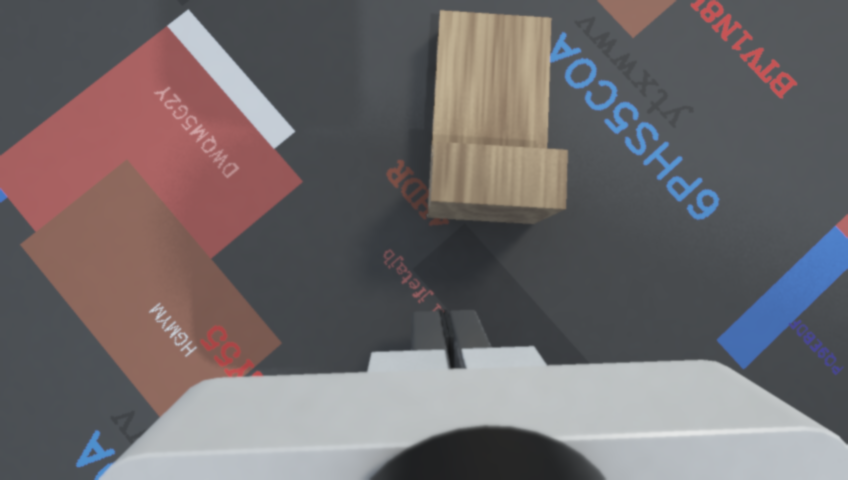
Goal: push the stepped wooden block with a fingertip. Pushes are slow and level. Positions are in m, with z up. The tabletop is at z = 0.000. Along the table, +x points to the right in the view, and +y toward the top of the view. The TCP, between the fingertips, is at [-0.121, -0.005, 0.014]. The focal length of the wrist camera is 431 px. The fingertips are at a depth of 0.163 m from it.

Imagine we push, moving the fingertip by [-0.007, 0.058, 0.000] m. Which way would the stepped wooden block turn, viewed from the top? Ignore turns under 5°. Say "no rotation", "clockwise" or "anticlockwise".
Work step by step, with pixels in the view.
The push goes from [444, 339] to [425, 187].
In the view, it goes mostly up.
The center of mass is at [489, 135].
The push's line passes left of the center of mass.
Pushing up, left of the center of mass, turns it clockwise.
Answer: clockwise

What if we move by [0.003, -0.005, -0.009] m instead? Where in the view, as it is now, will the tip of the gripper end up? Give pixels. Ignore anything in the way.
[449, 349]
